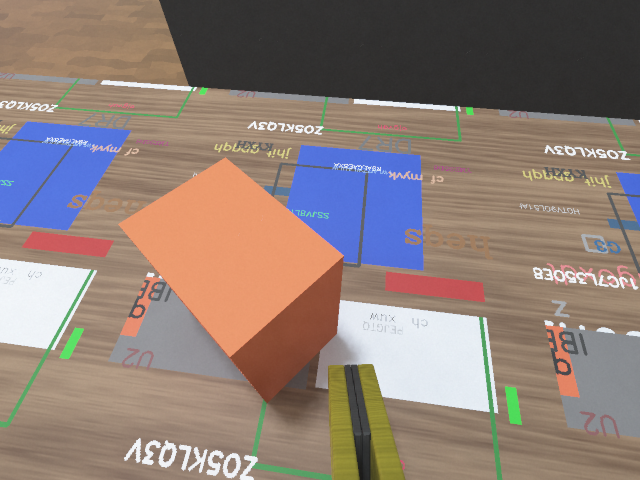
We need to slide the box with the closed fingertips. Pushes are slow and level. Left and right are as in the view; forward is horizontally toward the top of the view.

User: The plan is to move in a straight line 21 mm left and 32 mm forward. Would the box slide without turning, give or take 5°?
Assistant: No

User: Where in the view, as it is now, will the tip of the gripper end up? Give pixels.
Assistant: [293, 308]

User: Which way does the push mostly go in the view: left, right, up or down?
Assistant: up

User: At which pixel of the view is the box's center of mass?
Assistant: [247, 288]
